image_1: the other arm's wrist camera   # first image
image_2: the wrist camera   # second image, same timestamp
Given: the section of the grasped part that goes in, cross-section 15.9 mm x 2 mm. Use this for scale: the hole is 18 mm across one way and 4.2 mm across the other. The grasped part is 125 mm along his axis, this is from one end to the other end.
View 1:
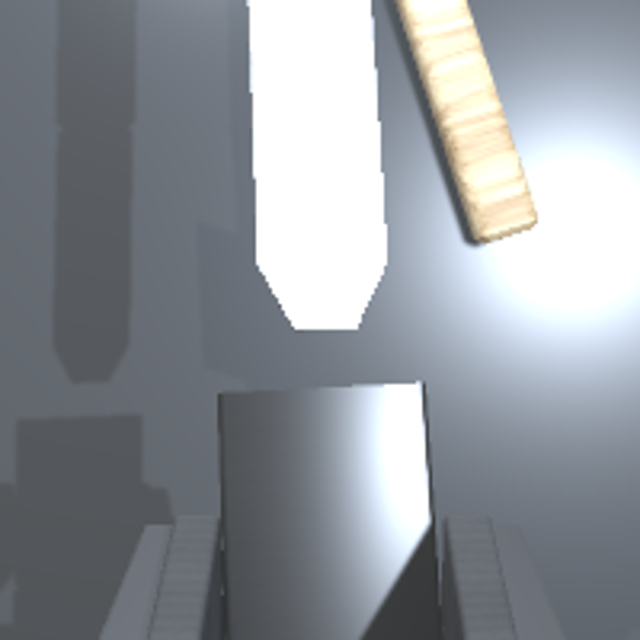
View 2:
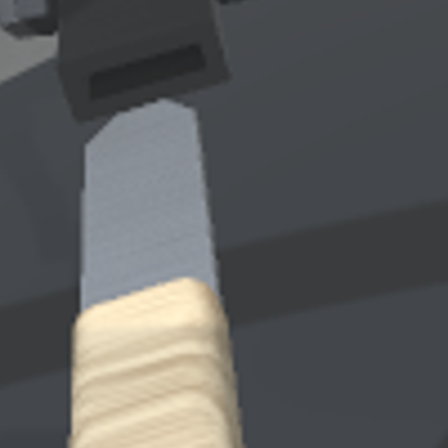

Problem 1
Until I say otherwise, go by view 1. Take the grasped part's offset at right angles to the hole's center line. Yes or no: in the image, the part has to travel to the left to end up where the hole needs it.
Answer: Yes
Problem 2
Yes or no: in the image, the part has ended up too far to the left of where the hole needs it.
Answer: No
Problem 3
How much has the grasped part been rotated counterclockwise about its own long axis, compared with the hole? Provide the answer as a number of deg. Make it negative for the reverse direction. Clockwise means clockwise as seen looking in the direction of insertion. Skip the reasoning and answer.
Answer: +3
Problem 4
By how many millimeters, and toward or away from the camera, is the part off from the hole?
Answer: 2.6 mm away from the camera.
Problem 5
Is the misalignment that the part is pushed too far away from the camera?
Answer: Yes
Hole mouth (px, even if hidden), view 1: (319, 389)
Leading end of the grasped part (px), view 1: (325, 329)
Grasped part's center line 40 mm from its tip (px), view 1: (310, 20)
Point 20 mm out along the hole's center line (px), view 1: (311, 223)
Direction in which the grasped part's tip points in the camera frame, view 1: [0.05, 0.98, -0.22]
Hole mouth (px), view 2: (143, 72)
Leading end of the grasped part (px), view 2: (140, 110)
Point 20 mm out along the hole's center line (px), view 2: (146, 129)
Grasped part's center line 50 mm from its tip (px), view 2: (149, 293)
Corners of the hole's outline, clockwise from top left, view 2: (80, 76), (199, 42), (207, 68), (88, 101)
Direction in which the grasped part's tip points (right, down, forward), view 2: [-0.05, -0.44, 0.90]
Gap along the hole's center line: 7.4 mm
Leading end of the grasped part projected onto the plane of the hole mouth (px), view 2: (139, 90)
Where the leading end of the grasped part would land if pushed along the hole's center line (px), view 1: (328, 390)
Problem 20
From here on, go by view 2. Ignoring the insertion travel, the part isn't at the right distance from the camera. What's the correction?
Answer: Bring it closer to the camera.
